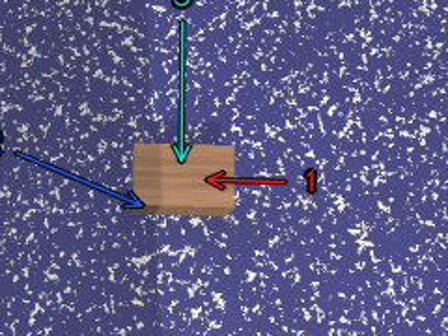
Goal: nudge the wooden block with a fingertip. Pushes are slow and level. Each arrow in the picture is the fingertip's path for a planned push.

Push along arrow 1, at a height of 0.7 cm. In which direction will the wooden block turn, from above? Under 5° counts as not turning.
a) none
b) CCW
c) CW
a
